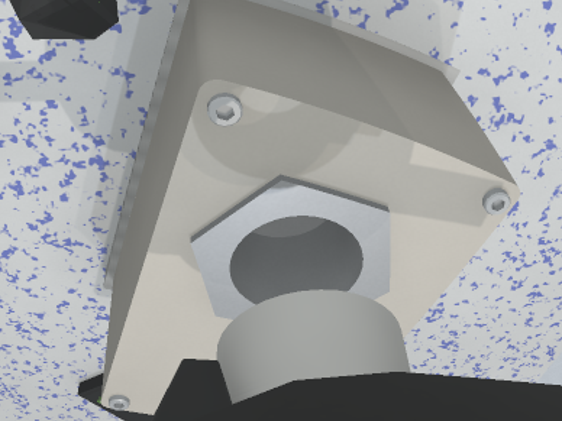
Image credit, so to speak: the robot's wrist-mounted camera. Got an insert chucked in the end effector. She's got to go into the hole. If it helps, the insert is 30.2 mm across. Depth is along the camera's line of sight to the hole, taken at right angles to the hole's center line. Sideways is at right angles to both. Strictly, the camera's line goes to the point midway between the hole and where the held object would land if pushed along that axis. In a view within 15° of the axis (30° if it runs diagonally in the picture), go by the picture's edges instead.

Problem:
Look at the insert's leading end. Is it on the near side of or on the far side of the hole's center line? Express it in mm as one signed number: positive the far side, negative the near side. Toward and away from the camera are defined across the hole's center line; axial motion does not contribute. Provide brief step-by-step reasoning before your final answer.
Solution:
Leading end at (310, 350), hole at (297, 267)
Gap along the axis ≈ 39.0 mm
Pushed straight in, it lands at (283, 197)
Its miss has a component of 71.1 px to the near side
Scale that way ≈ 3.42 px/mm
Offset = 71.1 / 3.42 = 20.8 mm
Final answer: -20.8
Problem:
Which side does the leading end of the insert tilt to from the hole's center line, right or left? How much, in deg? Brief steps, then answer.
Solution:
Leading end at (310, 350)
10 mm back along its center line: (316, 405)
If it were straight, that would be at (317, 404)
The difference has a component of 0.9 px left
At about 6.52 px/mm, that's 0.9 / 6.52 = 0.1 mm
Its tail end leans asin(0.1 / 10) = 1° that way, so its leading end points right
Final answer: right, 1°
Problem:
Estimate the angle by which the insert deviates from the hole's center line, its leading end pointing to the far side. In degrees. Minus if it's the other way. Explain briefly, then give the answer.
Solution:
If it were straight, the insert would be seen about 54° from end-on
It's seen about 56° from end-on
Its tail end leans 56 - 54 = 2° to the far side, so its leading end points to the near side
Final answer: -2
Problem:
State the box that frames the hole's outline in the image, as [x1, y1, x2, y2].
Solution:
[229, 215, 362, 311]
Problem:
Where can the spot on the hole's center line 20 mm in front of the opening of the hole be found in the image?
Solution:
(308, 336)
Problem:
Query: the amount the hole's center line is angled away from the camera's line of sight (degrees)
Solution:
46°
